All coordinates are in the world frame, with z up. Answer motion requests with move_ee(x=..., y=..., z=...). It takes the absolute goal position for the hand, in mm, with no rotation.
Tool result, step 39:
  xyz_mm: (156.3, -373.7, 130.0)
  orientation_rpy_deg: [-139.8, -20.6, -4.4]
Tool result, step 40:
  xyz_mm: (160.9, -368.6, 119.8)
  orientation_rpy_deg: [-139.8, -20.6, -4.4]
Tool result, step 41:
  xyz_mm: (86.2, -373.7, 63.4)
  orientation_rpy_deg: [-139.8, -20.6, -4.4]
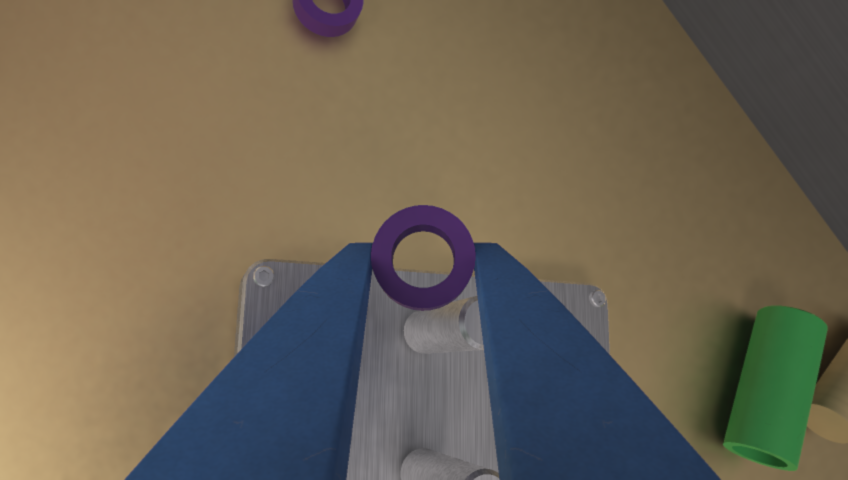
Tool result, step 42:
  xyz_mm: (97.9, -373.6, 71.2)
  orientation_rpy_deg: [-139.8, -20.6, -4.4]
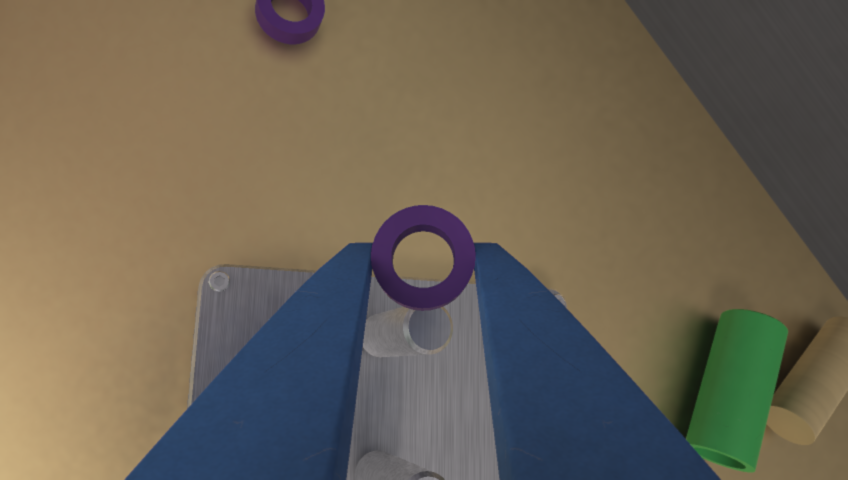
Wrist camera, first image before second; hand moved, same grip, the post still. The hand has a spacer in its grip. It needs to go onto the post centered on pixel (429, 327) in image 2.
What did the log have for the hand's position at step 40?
(160.9, -368.6, 119.8)
